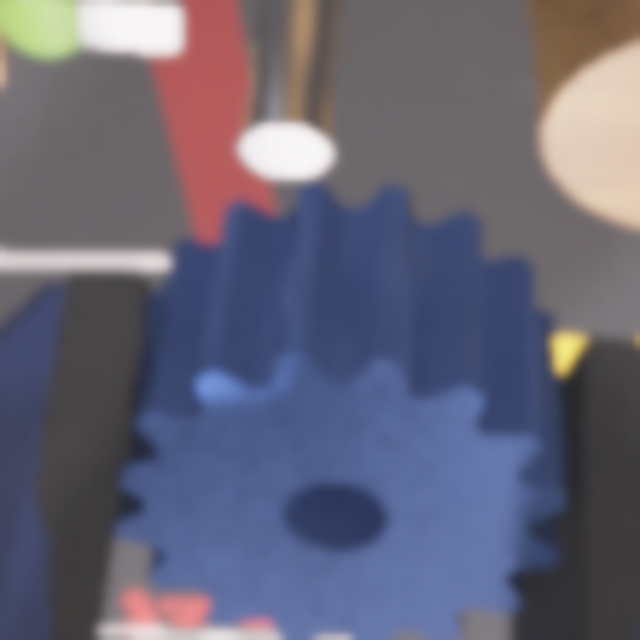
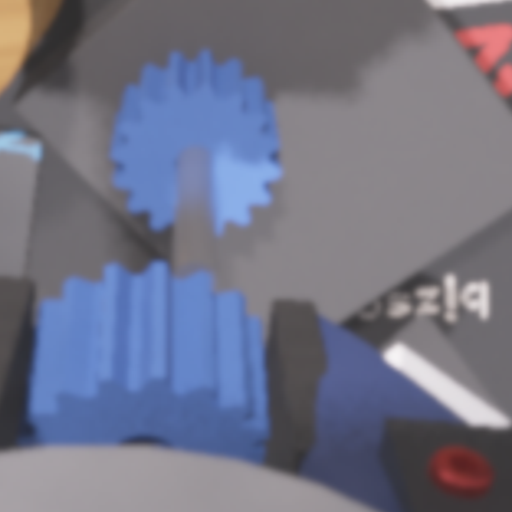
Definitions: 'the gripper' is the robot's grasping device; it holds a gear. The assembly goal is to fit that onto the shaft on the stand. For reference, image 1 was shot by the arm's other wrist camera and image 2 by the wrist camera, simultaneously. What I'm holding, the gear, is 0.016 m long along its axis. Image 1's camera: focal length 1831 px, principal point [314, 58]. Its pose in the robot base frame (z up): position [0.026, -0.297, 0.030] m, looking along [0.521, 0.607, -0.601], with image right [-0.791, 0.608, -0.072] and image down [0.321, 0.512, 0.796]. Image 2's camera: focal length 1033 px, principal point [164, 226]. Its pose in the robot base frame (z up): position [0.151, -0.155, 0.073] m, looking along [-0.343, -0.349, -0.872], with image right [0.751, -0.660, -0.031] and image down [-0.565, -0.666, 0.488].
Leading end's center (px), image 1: [349, 337]
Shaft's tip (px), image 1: [285, 151]
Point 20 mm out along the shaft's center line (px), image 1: [261, 394]
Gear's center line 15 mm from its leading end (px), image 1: [337, 505]
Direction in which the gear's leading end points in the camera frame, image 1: [0.07, -0.59, 0.81]
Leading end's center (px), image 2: [147, 339]
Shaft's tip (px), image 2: [194, 282]
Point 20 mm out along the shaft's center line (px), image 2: [193, 371]
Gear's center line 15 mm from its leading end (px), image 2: [144, 443]
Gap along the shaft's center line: 14.6 mm
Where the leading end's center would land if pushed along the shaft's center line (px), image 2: [152, 277]
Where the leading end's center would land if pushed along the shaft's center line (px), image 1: [361, 164]
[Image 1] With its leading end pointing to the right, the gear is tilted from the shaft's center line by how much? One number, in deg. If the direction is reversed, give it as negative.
+1
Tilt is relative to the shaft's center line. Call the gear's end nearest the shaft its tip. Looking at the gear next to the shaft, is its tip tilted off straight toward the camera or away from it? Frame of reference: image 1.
Its tip is tilted off away from the camera.
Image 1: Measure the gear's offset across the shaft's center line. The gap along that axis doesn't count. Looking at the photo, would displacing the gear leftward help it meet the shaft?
Yes
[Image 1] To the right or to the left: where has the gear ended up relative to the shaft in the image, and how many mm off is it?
To the right, 5.8 mm
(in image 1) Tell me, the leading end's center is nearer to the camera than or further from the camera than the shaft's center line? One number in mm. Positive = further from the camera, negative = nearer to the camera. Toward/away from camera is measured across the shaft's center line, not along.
+0.9
